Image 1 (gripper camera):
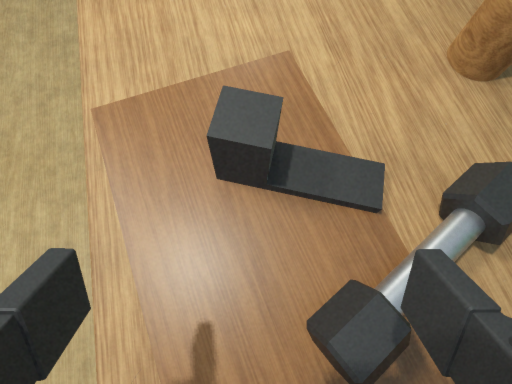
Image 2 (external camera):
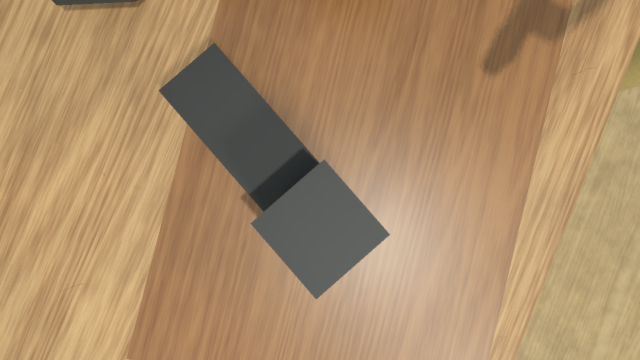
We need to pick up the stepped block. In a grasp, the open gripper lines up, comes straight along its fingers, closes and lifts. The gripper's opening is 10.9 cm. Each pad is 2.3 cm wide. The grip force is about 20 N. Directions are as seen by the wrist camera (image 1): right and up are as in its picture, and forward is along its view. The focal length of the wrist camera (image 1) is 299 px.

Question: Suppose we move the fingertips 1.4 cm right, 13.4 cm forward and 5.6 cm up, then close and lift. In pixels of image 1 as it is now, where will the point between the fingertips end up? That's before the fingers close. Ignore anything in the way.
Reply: [269, 158]

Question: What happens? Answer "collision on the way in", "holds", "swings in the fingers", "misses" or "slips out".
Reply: holds
